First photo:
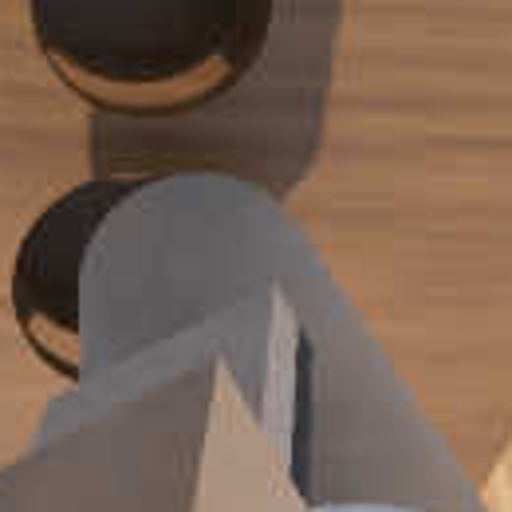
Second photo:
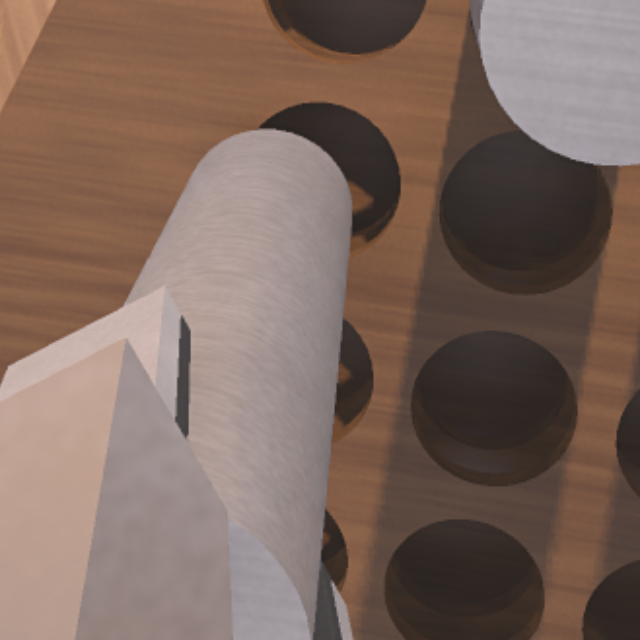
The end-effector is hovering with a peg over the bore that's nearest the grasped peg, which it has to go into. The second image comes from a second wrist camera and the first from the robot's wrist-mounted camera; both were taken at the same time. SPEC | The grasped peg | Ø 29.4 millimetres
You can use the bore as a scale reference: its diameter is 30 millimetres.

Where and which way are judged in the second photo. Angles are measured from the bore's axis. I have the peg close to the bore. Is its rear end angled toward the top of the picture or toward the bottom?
Bottom
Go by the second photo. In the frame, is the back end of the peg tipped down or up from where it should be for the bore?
down
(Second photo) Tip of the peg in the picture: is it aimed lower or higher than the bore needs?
higher
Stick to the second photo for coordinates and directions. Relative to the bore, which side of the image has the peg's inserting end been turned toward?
Left
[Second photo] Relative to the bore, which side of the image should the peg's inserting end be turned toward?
Right
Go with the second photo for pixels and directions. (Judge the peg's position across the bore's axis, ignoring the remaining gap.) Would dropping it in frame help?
No
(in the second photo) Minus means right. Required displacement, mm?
-7 mm
